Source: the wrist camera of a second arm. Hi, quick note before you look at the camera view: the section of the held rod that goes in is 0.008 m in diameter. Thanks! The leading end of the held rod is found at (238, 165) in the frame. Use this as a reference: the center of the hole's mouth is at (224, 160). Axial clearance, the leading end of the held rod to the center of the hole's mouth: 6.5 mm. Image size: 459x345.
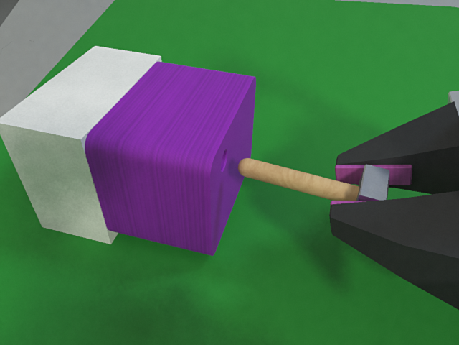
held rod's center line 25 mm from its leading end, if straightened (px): (296, 176)
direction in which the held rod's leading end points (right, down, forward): [-0.94, -0.25, 0.23]
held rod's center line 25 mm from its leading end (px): (295, 180)
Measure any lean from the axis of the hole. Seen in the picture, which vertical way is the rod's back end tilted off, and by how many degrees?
Down, 3°
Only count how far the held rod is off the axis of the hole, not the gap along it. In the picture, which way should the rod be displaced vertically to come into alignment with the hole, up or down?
Up
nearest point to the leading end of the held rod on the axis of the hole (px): (238, 163)
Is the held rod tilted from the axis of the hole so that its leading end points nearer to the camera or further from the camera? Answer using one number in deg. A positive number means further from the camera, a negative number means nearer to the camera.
4
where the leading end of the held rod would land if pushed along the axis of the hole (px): (223, 162)
